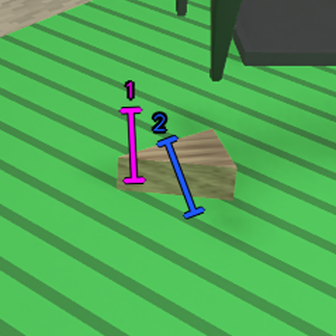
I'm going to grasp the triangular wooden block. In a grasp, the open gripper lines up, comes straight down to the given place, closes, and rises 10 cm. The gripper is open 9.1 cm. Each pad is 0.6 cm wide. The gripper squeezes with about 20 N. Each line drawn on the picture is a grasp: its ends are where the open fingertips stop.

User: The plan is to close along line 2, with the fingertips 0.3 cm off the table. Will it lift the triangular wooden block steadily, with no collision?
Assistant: Yes.
